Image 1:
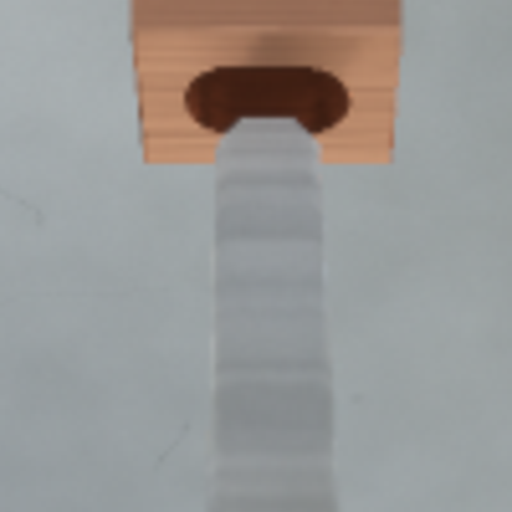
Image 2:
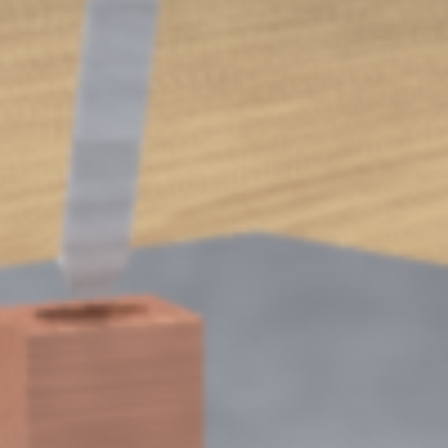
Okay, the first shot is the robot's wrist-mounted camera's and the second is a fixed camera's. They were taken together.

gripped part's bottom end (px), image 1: (267, 126)
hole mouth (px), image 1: (267, 101)
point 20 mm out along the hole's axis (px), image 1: (268, 287)
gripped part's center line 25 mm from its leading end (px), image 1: (270, 284)
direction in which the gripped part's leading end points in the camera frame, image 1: [-0.04, -0.69, 0.72]
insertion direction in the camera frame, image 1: [-0.03, -0.90, 0.44]
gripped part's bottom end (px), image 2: (90, 289)
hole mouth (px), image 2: (90, 311)
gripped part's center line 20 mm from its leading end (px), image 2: (107, 141)
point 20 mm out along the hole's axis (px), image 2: (87, 147)
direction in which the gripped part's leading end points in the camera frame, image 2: [-0.08, 0.83, 0.54]
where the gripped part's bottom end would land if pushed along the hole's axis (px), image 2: (90, 311)
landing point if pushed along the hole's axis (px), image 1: (267, 101)

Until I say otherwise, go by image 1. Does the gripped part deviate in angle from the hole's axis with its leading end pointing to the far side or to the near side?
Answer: far side

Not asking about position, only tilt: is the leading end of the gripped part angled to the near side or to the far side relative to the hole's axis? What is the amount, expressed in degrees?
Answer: 20° to the far side

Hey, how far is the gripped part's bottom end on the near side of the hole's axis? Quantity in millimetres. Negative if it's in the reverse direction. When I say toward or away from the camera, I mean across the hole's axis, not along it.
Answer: 0.0

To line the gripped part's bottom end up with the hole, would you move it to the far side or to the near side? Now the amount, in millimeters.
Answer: 0.0 mm

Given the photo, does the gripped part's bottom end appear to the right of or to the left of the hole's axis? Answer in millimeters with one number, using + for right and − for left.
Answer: 0.0

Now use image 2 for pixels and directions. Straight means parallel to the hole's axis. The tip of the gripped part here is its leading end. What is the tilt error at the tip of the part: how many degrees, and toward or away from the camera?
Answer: 19° away from the camera

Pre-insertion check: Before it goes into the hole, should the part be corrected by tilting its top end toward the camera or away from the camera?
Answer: Its top end should be tilted 19° away from the camera.

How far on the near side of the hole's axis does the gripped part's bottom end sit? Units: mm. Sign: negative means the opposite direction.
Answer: 0.0
